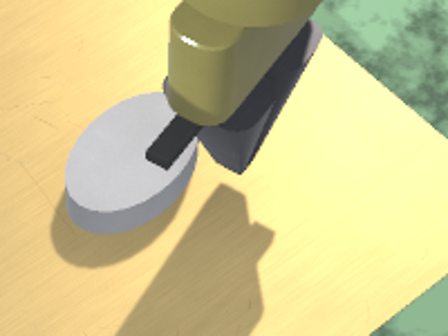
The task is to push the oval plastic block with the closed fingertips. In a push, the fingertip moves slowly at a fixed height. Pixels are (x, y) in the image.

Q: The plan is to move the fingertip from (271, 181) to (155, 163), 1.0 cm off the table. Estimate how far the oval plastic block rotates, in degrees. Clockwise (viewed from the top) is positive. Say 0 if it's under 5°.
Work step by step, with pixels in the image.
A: In the image, it goes mostly left.
The center of mass is at (132, 161).
The push's line passes through the center of mass.
Pushing left, through the center of mass, slides it with almost no turn.
Answer: 0
